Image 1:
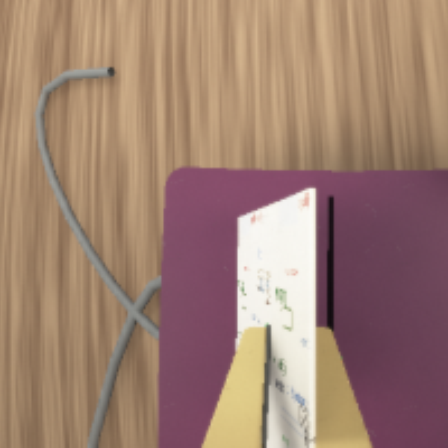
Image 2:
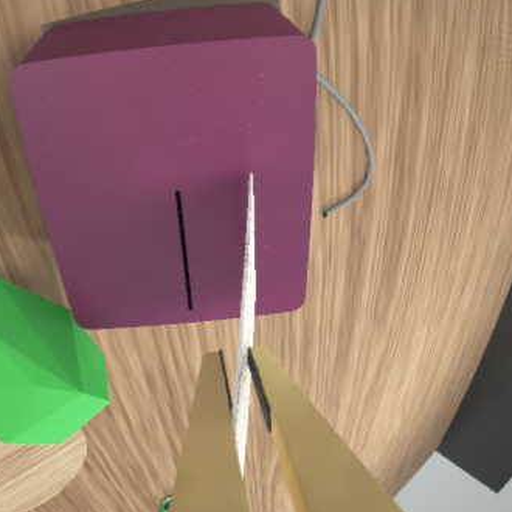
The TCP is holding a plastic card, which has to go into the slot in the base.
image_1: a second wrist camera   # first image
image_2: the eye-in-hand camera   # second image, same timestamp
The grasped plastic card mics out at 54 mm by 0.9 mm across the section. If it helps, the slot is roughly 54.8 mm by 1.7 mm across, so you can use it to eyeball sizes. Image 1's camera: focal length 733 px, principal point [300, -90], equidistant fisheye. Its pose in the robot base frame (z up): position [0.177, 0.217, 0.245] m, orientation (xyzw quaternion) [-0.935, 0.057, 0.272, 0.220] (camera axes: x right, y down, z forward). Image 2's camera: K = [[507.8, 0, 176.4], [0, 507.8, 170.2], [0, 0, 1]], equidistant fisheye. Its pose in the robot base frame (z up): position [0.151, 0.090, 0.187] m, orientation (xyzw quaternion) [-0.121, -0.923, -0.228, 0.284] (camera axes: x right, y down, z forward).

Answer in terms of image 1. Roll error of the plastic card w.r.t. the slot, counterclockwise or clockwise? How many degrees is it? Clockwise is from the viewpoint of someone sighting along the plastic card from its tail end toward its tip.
1 degree counterclockwise
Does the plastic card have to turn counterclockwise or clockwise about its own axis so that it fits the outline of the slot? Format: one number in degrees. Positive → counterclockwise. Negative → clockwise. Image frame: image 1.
-1
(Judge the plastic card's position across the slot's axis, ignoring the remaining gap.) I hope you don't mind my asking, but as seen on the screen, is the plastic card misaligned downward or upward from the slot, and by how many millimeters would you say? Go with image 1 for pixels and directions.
Downward, 5.8 mm
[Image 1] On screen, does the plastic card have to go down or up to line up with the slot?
Up
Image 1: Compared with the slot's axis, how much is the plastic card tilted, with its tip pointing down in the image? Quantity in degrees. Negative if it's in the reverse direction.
1
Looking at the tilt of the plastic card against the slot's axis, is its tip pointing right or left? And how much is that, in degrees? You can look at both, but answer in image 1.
10 degrees left
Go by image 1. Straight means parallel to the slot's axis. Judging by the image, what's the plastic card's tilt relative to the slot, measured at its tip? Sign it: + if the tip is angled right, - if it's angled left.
-10°
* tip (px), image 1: [238, 316]
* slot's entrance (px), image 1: [330, 295]
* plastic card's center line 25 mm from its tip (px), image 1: [252, 324]
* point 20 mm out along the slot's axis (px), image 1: [336, 300]
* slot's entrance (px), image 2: [184, 256]
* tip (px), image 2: [253, 239]
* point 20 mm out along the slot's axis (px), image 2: [187, 294]
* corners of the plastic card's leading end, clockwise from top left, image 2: [249, 176], [252, 176], [255, 292], [252, 292]
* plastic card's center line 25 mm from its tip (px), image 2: [250, 291]
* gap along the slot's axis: 2.6 mm
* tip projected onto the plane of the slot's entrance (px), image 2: [251, 235]
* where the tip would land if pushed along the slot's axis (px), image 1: [239, 315]
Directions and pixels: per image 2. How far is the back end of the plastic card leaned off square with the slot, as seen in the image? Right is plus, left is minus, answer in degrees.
-10°
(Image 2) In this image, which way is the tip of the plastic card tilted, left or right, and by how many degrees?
Right, 10 degrees
